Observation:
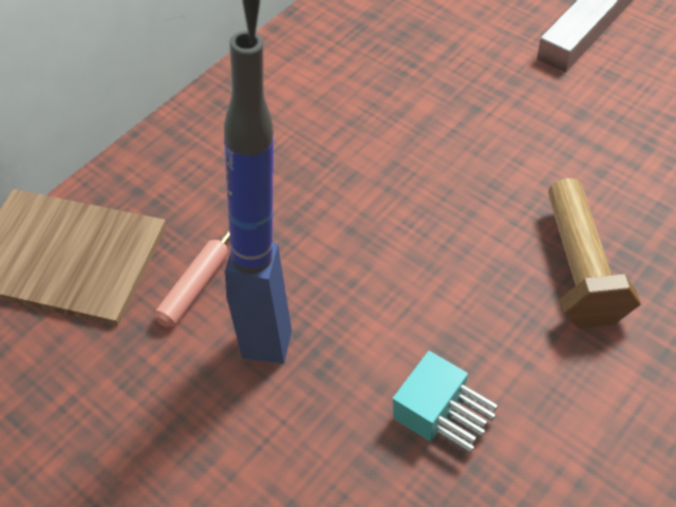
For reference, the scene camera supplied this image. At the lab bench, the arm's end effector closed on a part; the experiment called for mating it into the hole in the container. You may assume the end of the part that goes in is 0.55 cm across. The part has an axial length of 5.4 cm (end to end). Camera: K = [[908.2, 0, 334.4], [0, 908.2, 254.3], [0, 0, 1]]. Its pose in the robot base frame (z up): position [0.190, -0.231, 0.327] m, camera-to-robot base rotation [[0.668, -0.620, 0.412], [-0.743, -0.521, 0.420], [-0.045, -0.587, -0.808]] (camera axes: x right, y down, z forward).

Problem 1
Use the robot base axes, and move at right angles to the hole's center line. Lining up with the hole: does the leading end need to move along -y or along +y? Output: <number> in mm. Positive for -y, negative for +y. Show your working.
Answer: Move right ≈ -1.5 mm, along [0.71, -0.69, -0.10]
Move to the far side ≈ 3.5 mm, along [0.70, 0.72, 0.03]
y: -1.5 × -0.69 + 3.5 × 0.72 = 3.6 mm
Answer: -3.6

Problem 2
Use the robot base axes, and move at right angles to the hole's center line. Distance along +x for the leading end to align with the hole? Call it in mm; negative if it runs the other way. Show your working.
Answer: Move right ≈ -1.5 mm, along [0.71, -0.69, -0.10]
Move to the far side ≈ 3.5 mm, along [0.70, 0.72, 0.03]
x: -1.5 × 0.71 + 3.5 × 0.7 = 1.4 mm
Answer: +1.4

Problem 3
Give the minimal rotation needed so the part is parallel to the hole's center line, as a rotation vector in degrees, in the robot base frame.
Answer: [3, -2, 0]

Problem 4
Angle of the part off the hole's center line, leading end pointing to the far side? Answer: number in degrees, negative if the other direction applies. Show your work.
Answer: If it were straight, the part would be seen about 48° from end-on
It's seen about 51° from end-on
Its back end leans 51 - 48 = 3° to the far side, so its leading end points to the near side
Answer: -3

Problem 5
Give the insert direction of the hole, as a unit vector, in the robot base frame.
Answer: [-0.06, 0.09, -0.99]

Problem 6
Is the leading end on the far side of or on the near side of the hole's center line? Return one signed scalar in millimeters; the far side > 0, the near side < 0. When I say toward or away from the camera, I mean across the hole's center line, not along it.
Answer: -3.5

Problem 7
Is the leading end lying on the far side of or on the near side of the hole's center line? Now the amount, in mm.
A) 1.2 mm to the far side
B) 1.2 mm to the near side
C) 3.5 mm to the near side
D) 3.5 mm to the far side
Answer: C

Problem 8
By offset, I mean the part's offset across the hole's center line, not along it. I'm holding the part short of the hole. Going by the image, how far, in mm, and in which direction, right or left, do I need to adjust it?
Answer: 1.5 mm, left

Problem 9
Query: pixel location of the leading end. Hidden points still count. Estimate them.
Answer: x=252, y=43

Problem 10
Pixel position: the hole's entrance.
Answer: x=246, y=41

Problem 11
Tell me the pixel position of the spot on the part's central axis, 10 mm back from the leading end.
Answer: x=251, y=12

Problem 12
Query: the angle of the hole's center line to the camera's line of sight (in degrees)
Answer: 48

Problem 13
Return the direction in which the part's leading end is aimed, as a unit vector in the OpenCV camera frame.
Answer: [-0.06, 0.62, 0.78]
